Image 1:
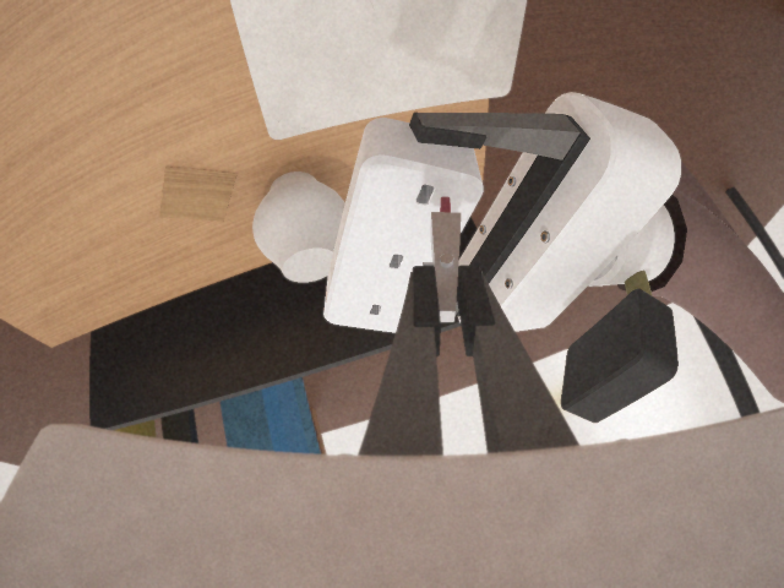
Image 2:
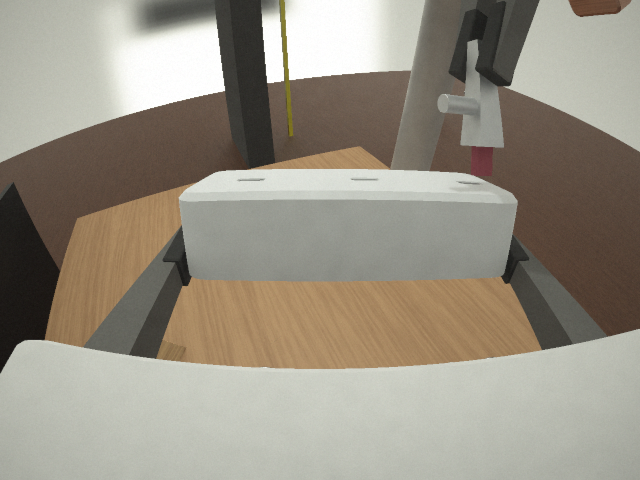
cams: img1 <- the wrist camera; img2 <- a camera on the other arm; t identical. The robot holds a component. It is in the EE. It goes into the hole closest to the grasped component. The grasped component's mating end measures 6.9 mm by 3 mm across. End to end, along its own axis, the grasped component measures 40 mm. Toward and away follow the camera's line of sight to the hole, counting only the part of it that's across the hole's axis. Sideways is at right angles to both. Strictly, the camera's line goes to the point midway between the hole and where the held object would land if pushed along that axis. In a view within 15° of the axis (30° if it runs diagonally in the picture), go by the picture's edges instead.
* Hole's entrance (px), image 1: (425, 195)
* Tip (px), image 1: (445, 204)
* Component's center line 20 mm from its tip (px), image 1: (445, 254)
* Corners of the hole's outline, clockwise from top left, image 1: (422, 184), (435, 187), (427, 205), (415, 202)
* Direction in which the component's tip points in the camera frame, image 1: [0.07, -0.82, 0.56]
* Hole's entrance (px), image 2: (469, 182)
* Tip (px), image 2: (481, 175)
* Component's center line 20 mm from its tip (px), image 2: (482, 107)
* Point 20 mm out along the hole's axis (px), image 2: (474, 119)
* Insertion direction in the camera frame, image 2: [0.00, 0.94, 0.35]
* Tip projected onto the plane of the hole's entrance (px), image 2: (480, 186)
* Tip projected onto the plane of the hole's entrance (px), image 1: (444, 197)
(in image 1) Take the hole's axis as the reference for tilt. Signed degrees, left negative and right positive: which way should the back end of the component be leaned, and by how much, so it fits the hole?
+4°
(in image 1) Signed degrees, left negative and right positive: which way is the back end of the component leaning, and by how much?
-4°
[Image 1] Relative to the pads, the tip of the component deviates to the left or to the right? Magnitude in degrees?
3° right
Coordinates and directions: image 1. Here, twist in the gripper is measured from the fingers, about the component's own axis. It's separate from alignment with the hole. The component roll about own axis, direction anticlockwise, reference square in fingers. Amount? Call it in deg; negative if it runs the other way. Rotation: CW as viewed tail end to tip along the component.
0
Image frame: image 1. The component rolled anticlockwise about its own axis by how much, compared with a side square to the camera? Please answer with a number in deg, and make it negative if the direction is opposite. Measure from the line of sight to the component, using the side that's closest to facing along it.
-3
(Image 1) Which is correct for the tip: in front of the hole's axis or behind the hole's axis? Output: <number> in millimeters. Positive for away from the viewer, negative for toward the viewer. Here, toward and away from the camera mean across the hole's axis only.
1.6
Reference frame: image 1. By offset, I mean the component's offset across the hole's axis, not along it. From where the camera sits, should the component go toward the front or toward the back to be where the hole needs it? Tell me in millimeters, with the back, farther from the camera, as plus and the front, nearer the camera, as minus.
-1.6 mm
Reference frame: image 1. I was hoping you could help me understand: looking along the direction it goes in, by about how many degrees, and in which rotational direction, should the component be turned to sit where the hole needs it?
18° clockwise
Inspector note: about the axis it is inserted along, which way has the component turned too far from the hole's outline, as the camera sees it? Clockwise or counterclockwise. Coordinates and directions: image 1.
counterclockwise
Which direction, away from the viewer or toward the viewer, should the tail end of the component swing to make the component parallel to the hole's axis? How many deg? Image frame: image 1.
1° toward
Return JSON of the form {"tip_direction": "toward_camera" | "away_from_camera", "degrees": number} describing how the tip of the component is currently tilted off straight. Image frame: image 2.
{"tip_direction": "toward_camera", "degrees": 2}
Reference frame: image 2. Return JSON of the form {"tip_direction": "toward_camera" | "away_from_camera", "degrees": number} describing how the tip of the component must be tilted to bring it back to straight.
{"tip_direction": "away_from_camera", "degrees": 2}
